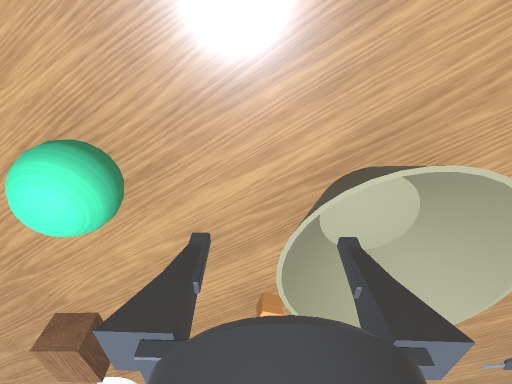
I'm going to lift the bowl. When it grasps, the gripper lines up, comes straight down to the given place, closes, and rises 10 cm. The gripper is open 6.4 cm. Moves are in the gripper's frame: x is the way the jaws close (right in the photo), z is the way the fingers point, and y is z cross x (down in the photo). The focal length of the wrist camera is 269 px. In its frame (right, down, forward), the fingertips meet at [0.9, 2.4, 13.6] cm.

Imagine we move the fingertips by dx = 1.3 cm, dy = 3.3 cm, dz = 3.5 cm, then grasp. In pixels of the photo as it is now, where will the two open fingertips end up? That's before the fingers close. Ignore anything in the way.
[241, 238] and [335, 241]

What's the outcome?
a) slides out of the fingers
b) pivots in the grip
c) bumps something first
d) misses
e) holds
b

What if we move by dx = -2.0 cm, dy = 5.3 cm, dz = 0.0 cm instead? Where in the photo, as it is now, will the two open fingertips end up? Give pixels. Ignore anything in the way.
[184, 300] and [288, 303]

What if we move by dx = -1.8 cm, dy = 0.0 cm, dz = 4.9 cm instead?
[195, 184] and [292, 187]
